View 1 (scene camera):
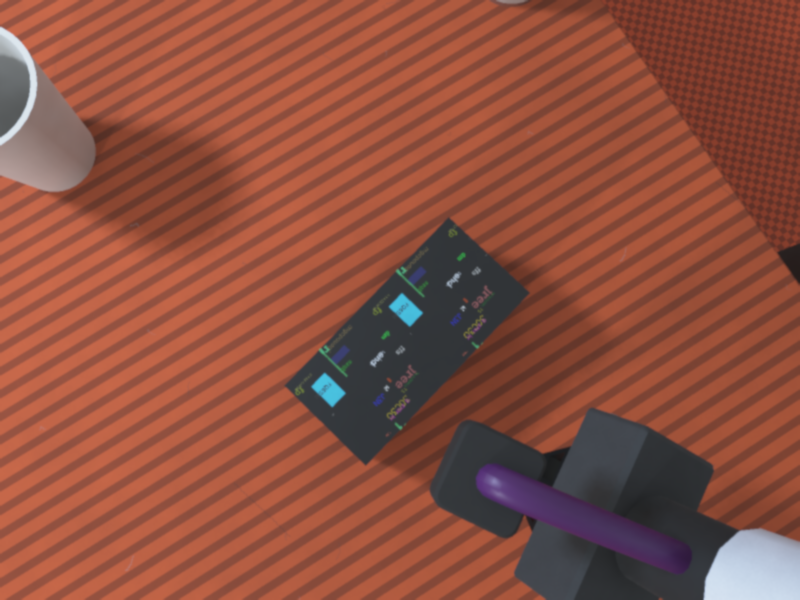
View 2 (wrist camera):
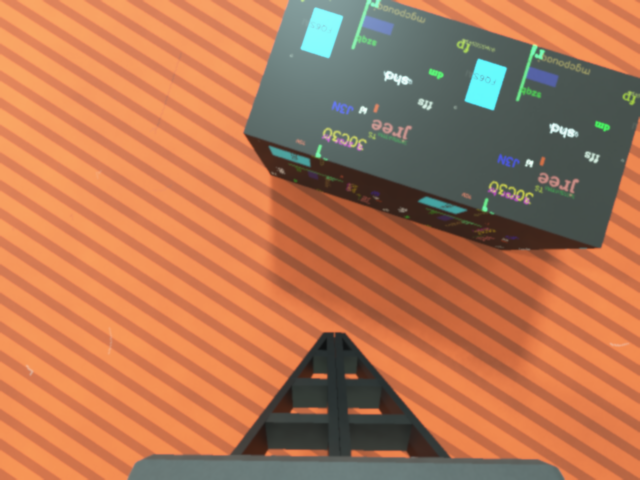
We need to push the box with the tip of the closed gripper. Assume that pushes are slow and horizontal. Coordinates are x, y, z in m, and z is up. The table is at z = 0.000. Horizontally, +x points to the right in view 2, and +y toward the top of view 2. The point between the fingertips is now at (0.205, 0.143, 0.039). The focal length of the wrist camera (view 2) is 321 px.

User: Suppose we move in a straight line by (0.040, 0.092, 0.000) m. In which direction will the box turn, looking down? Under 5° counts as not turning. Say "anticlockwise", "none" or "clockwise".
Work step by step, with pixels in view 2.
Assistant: The push goes from (333, 339) to (419, 137).
In view 2, it goes mostly up.
The center of mass is at (420, 138). Projected to the push's height, it's at (424, 133).
The push's line passes through the center of mass.
Pushing up, through the center of mass, slides it with almost no turn.
Answer: none

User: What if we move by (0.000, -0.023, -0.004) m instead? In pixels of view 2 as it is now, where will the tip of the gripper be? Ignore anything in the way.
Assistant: (333, 386)

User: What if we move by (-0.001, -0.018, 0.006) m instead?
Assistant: (331, 386)

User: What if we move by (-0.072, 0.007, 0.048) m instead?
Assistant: (105, 355)

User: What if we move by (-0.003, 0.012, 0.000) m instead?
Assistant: (326, 312)

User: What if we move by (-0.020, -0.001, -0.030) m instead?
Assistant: (295, 327)
